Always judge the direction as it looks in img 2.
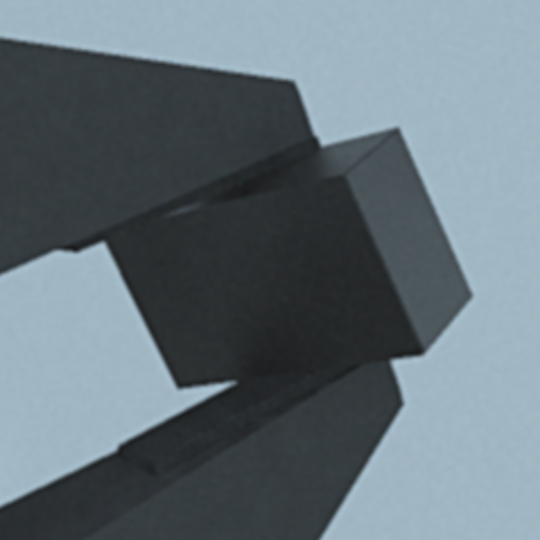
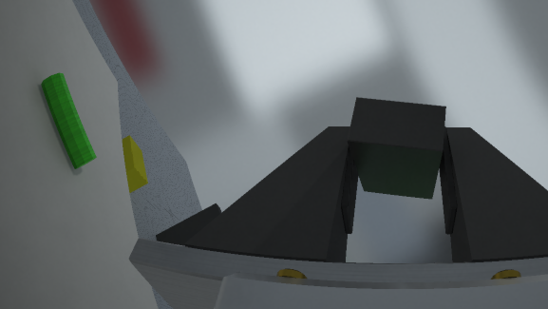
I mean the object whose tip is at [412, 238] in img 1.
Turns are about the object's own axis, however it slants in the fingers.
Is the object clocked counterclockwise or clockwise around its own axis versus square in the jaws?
clockwise
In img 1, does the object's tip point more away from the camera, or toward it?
toward
